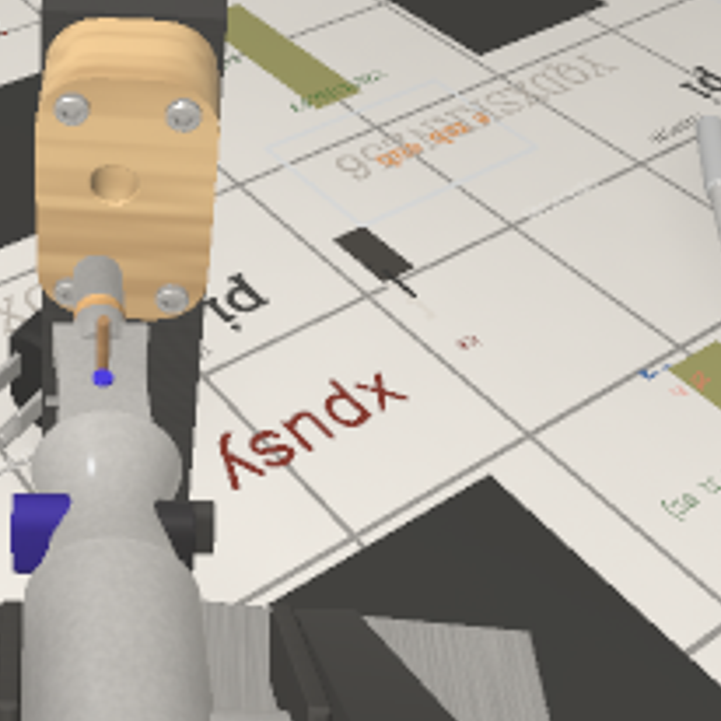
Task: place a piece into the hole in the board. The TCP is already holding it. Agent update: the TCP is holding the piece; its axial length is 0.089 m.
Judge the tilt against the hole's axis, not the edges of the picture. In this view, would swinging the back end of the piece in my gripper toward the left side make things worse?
No

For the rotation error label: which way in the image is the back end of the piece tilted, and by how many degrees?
Right, 5°

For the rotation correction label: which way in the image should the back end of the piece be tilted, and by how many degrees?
Left, 5°

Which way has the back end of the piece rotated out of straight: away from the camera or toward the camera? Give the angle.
Toward the camera, 7°

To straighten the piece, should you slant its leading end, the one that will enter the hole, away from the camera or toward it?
toward

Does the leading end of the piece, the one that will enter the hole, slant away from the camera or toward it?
away

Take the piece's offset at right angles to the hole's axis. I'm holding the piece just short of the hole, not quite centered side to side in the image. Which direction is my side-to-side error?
Leftward.
